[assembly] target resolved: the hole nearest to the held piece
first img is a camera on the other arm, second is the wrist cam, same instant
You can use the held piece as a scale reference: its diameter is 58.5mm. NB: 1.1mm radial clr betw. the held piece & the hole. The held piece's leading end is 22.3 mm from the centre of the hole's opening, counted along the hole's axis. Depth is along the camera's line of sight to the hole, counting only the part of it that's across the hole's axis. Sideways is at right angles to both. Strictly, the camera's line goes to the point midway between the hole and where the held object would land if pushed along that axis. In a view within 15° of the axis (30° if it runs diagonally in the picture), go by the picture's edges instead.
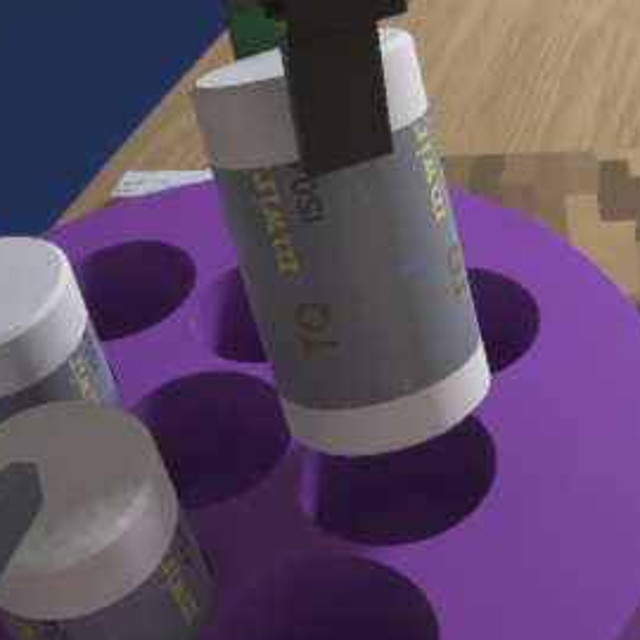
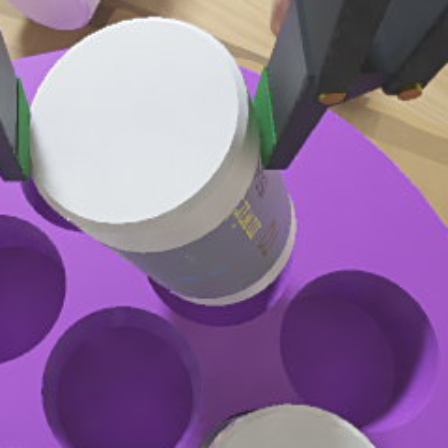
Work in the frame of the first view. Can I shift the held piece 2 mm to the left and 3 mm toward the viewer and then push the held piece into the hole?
Not yet. Swing the held piece's back end 3.8 degrees to the right and 18.0 degrees toward the viewer, pivoting on its leading end. Then make that move, and slide it straight in.
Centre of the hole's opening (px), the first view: [394, 465]
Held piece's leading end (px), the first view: [390, 404]
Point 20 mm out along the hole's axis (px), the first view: [384, 418]
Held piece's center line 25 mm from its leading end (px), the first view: [368, 325]
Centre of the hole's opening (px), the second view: [216, 250]
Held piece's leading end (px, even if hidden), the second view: [216, 228]
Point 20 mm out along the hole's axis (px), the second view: [222, 236]
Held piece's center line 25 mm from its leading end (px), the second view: [201, 208]
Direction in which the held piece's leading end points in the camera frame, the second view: [0.33, 0.35, 0.88]
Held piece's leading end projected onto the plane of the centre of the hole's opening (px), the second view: [211, 244]
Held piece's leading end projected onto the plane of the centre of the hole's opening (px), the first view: [400, 457]

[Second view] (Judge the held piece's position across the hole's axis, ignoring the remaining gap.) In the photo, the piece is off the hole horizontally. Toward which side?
The left side

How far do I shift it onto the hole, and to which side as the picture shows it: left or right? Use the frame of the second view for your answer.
3 mm to the right
